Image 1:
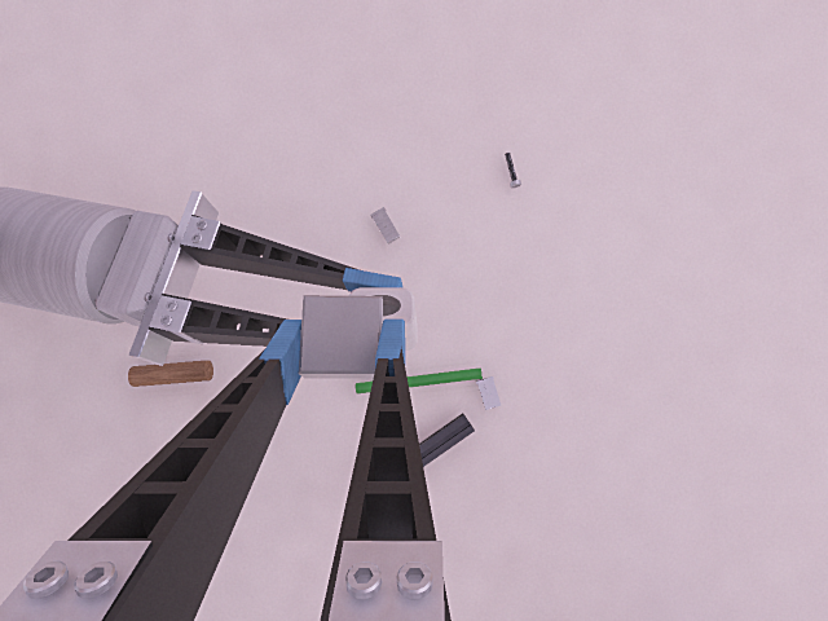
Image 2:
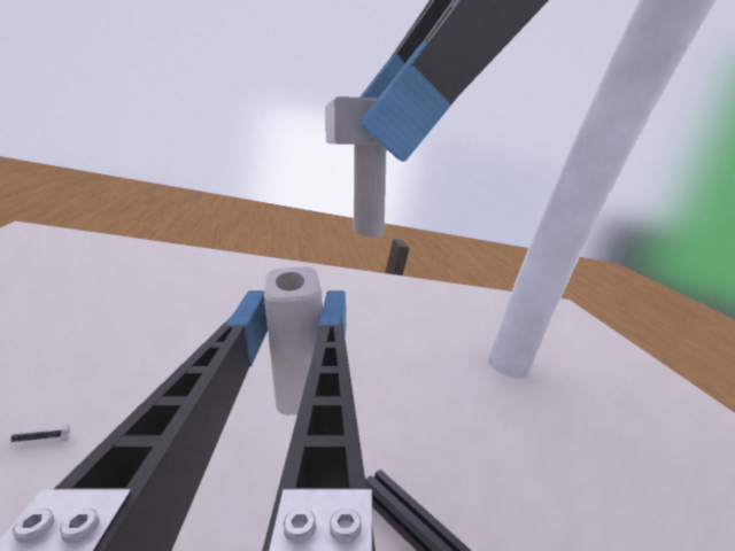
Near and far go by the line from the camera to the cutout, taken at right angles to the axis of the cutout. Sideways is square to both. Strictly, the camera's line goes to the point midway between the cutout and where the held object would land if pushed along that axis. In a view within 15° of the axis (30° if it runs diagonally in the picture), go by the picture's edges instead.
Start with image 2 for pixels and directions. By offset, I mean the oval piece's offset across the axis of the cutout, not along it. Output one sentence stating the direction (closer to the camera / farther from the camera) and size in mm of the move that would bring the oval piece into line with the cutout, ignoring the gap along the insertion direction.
Move it 7 mm farther from the camera.

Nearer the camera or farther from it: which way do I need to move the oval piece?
Farther from it.

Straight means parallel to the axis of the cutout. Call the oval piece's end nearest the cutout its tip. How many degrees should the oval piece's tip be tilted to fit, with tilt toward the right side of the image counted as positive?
2°

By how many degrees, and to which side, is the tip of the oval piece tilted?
2° to the left

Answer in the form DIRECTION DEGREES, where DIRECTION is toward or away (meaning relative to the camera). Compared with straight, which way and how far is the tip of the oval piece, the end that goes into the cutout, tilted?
toward 4

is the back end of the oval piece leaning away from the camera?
yes

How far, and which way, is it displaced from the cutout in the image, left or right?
31 mm right

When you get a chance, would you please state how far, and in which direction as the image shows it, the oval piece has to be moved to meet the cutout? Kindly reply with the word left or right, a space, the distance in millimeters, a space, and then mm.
left 31 mm
